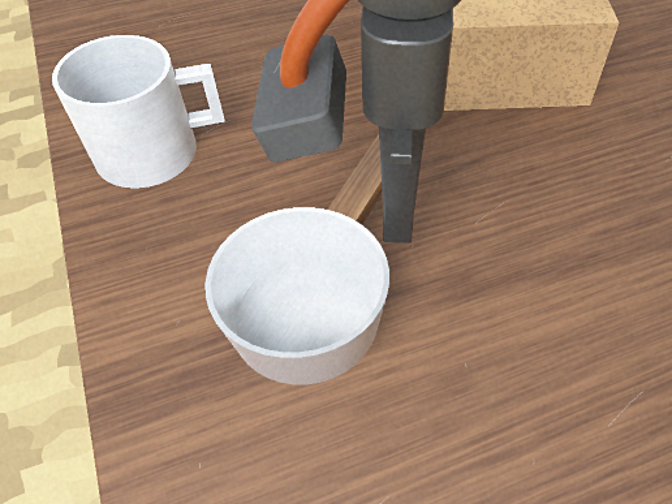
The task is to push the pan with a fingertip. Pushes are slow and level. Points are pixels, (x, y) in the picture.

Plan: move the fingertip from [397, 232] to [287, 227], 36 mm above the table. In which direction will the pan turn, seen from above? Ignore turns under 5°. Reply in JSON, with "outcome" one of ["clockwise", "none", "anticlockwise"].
{"outcome": "anticlockwise"}
